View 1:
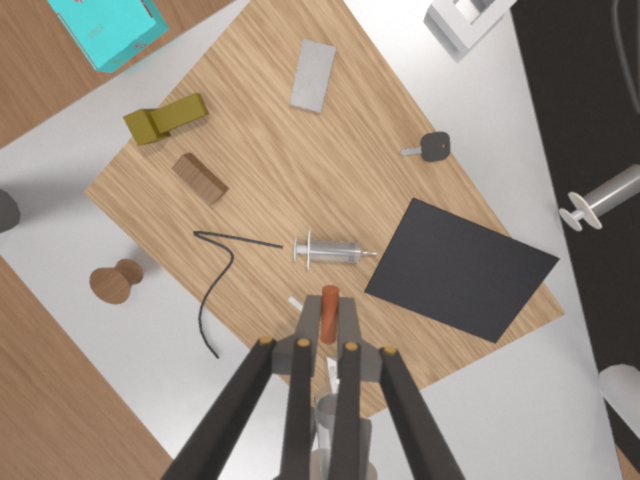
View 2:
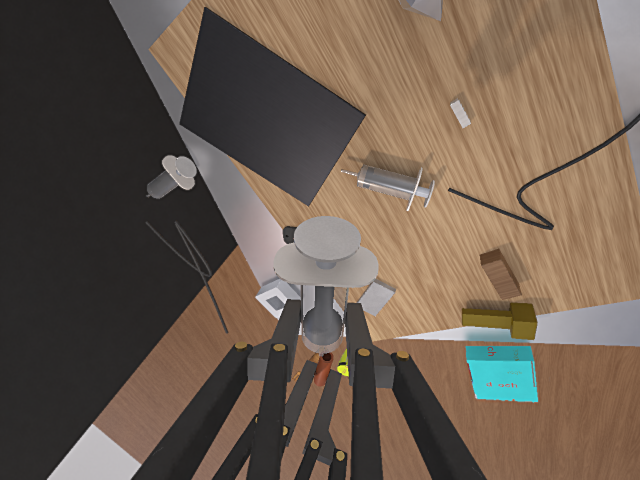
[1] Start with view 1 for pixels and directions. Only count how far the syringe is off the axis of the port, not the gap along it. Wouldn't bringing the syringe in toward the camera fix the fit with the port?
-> No

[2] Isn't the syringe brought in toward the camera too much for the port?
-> Yes

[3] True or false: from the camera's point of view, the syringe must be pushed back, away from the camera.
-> True

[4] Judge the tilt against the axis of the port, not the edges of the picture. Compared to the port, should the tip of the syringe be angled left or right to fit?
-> Right.

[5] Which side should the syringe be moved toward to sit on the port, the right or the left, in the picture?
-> left

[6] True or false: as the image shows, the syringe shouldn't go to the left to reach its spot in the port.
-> False

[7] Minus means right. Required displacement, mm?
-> 3.1 mm

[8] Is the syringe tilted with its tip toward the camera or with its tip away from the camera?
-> It's tilted 2.6° with its tip away from the camera.

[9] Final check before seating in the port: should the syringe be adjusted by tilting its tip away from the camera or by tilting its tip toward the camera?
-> It should be adjusted by tilting its tip 2.6° toward the camera.
